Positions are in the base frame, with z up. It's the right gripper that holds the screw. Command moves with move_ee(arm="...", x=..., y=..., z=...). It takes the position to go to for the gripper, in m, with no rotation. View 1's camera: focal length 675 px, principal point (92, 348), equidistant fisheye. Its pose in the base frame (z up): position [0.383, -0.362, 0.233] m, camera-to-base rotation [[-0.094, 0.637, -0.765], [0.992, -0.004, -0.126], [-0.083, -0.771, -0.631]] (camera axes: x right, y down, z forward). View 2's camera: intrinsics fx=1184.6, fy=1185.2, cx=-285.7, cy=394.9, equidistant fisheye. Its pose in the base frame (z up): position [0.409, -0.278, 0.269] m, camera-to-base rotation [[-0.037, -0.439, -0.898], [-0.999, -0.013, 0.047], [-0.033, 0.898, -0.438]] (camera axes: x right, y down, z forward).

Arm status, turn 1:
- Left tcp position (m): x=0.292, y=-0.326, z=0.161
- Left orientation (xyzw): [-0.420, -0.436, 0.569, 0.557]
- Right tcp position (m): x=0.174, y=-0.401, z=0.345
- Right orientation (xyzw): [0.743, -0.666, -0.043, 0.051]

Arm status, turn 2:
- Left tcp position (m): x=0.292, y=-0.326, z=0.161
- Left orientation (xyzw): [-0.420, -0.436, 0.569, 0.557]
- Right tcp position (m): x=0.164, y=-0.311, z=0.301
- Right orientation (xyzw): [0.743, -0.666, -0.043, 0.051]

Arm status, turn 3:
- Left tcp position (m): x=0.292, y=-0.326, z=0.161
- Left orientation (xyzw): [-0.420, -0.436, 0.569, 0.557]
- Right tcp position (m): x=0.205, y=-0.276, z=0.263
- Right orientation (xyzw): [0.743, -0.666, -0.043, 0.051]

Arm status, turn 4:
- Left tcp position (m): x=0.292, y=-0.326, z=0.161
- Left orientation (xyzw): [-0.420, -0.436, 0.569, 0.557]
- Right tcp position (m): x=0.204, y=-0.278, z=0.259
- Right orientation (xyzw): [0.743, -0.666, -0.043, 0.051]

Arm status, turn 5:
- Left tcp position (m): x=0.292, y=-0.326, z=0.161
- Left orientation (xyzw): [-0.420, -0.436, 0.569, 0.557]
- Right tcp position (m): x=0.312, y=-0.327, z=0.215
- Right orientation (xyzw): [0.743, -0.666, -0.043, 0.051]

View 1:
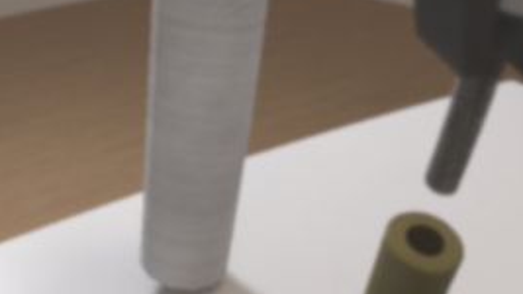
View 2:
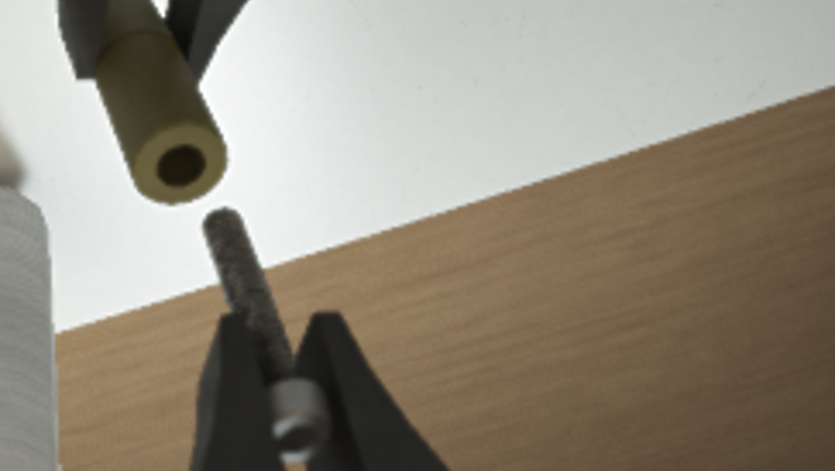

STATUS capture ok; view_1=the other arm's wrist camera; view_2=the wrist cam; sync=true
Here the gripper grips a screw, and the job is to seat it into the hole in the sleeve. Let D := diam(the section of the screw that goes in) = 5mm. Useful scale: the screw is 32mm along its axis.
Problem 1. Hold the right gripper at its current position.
move_ee(arm="right", x=0.312, y=-0.327, z=0.215)

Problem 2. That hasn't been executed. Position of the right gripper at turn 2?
x=0.164, y=-0.311, z=0.301
